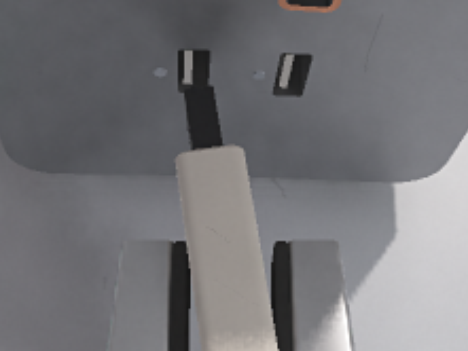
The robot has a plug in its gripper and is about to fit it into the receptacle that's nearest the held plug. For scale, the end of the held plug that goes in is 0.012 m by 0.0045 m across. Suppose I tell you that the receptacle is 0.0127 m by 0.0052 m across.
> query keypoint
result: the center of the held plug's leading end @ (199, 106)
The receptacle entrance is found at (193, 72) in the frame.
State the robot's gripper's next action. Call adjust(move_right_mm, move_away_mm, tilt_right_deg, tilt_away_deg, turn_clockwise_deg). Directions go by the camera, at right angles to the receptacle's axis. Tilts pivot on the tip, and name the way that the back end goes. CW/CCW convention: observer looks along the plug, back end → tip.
adjust(-1.1, 0.6, -9, -1, 4)

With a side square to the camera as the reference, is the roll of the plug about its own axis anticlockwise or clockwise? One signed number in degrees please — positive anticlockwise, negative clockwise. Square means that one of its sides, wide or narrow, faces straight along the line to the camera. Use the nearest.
-2
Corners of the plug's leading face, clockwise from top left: (183, 88), (213, 84), (214, 122), (187, 126)
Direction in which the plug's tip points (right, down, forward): [-0.15, -0.95, 0.28]
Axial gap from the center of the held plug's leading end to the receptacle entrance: 6.9 mm
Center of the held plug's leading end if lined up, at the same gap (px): (192, 108)
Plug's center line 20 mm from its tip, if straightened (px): (197, 222)
